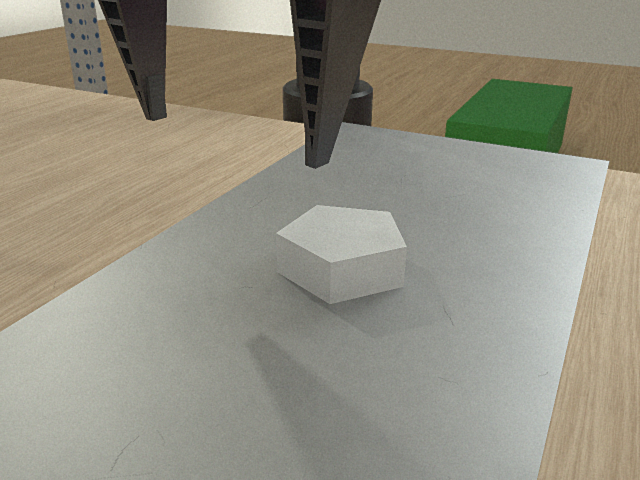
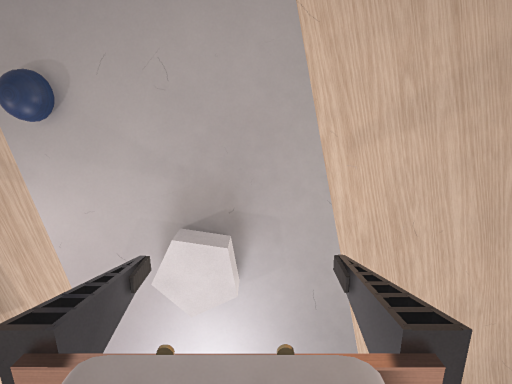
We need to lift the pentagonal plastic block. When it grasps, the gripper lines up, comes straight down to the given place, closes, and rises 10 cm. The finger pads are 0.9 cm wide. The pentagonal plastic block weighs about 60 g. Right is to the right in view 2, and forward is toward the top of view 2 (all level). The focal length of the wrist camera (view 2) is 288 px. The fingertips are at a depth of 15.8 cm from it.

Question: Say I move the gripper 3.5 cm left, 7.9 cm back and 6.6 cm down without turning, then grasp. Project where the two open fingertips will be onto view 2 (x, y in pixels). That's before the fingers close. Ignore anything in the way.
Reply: [147, 308] and [265, 308]

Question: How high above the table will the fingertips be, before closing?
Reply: 0.7 cm

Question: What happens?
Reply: A finger catches its edge, and pushes it aside.

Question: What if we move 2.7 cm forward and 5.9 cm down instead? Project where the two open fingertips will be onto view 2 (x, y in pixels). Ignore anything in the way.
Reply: [177, 188] and [315, 187]

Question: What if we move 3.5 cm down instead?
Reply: [170, 237] and [320, 236]

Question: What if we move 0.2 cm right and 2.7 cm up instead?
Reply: [135, 291] and [353, 290]

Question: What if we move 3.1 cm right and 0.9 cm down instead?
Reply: [209, 255] and [383, 255]

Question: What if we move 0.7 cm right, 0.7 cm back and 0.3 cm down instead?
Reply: [165, 271] and [343, 270]

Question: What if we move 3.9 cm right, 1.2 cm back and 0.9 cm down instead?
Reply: [223, 274] and [393, 273]

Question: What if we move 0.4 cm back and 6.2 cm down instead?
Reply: [180, 228] and [312, 227]

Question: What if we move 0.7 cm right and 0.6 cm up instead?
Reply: [159, 268] and [348, 267]
